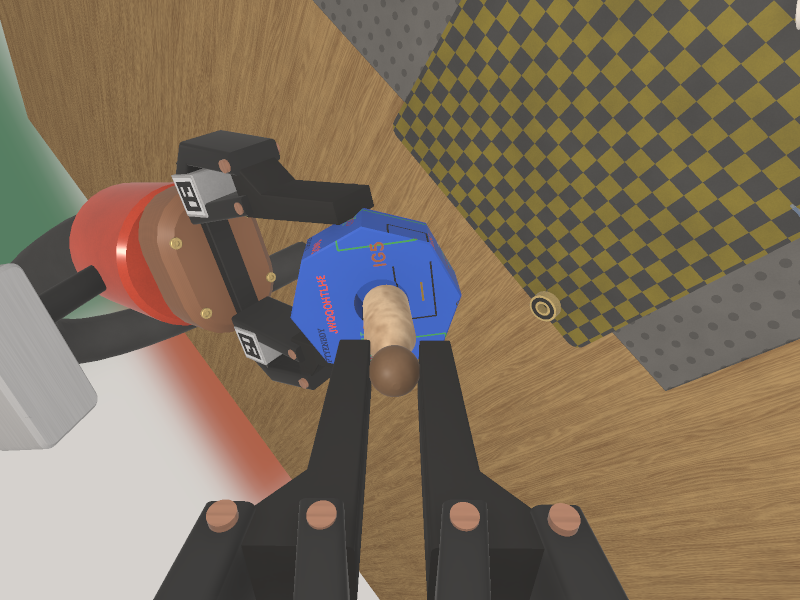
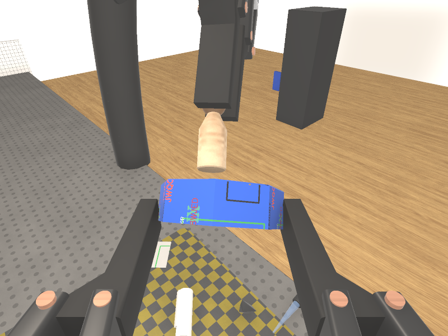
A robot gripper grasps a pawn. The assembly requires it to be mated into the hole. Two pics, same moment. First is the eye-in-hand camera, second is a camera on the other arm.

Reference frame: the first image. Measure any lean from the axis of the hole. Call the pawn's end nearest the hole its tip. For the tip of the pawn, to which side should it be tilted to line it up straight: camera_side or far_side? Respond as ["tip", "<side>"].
["tip", "camera_side"]
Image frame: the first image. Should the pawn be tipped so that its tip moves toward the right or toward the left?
Its tip should move toward the right.
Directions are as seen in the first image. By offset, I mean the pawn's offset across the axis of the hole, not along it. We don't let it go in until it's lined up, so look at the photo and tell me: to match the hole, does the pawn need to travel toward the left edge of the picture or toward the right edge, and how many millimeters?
Toward the left edge, 1.2 mm
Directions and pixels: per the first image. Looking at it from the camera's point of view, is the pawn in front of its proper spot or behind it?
front
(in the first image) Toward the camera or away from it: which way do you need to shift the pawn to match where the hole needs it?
Away
